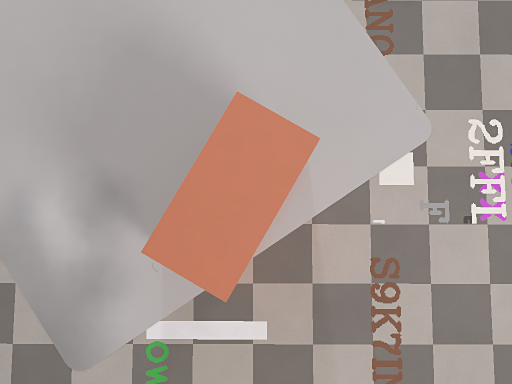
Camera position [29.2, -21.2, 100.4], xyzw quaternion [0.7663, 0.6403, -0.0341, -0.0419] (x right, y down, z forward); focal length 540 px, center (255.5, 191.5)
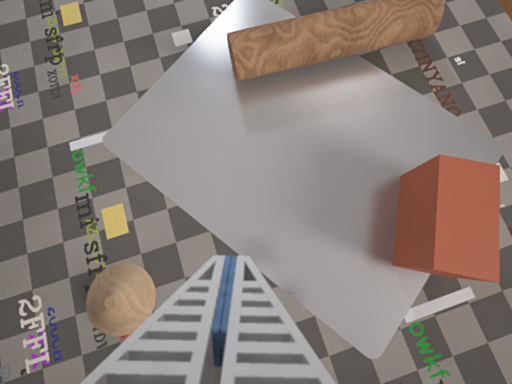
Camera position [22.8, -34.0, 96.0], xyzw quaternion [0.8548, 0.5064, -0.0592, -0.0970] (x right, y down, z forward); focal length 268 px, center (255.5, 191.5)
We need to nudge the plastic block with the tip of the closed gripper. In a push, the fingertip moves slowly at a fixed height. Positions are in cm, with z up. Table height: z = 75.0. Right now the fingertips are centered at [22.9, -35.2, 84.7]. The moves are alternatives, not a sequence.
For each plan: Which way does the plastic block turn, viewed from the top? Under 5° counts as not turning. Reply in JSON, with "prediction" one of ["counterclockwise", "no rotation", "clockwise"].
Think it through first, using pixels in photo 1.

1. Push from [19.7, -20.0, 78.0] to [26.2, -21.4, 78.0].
Center of mass: [234, 200]
Path: [242, 27] to [237, 181]
Looking along the push, its line passes 0.1 cm left of the center of mass.
That leaves almost no lever to turn it.
Answer: {"prediction": "no rotation"}

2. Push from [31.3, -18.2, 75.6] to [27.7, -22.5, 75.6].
Center of mass: [234, 200]
Path: [328, 285] to [220, 222]
Looking along the push, its line passes 1.1 cm left of the center of mass.
Pushing on the left turns it clockwise.
Answer: {"prediction": "clockwise"}

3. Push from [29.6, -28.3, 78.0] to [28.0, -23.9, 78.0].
Center of mass: [234, 200]
Path: [85, 291] to [183, 233]
Looking along the push, its line passes 0.1 cm right of the center of mass.
That leaves almost no lever to turn it.
Answer: {"prediction": "no rotation"}

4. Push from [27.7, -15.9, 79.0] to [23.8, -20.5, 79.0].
Center of mass: [234, 200]
Path: [378, 189] to [248, 115]
Looking along the push, its line passes 3.2 cm right of the center of mass.
Pushing on the right turns it counterclockwise.
Answer: {"prediction": "counterclockwise"}

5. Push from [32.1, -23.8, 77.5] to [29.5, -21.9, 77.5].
Center of mass: [234, 200]
Path: [205, 330] to [238, 261]
Looking along the push, its line passes 1.3 cm right of the center of mass.
Pushing on the right turns it counterclockwise.
Answer: {"prediction": "counterclockwise"}
